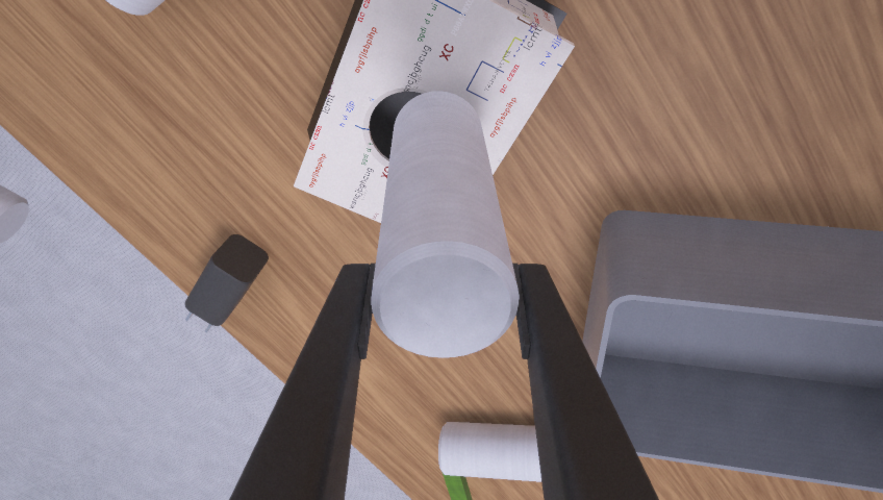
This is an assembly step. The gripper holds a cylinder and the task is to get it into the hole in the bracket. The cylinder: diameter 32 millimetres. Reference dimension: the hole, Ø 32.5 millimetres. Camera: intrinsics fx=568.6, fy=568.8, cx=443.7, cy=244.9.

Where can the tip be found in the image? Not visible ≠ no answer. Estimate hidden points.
(437, 132)

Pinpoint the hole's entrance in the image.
(410, 133)

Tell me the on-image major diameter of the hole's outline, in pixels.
86 px

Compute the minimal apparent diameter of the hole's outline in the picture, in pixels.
76 px

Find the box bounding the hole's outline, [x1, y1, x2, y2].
[368, 93, 452, 170]

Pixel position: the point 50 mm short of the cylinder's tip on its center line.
(440, 197)

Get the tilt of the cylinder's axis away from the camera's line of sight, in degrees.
21°

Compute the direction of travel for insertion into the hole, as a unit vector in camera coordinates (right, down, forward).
[0.06, -0.62, 0.78]

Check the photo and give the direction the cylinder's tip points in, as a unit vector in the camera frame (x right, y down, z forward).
[-0.03, -0.54, 0.84]

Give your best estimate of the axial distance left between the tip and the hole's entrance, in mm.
8.5 mm

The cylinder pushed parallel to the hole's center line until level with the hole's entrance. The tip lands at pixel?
(439, 122)

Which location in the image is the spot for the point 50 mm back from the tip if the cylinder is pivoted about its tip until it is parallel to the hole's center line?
(426, 211)

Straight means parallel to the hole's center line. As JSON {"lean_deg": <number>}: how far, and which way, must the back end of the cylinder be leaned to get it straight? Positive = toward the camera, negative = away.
{"lean_deg": -6}

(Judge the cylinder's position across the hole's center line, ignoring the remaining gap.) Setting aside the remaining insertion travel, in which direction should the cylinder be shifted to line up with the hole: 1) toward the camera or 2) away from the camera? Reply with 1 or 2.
2

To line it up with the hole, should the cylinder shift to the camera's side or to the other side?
the other side

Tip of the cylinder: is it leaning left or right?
Left.

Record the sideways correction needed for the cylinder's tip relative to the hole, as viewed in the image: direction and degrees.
Right, 4°

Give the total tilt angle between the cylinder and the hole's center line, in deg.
7°
